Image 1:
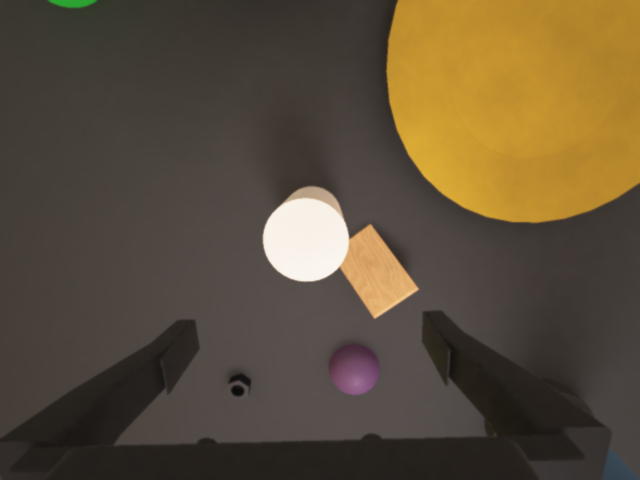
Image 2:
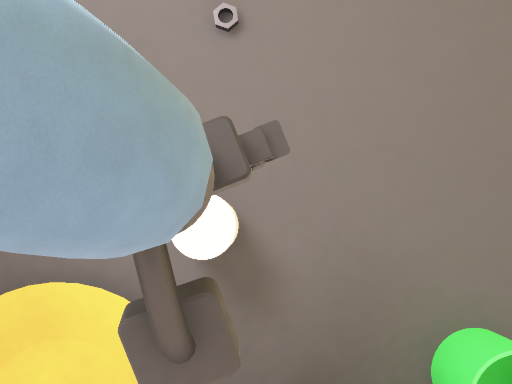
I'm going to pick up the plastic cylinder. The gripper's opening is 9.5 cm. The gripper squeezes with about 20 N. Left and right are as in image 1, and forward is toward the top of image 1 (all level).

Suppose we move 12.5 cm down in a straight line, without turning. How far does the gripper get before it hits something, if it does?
About 11.1 cm
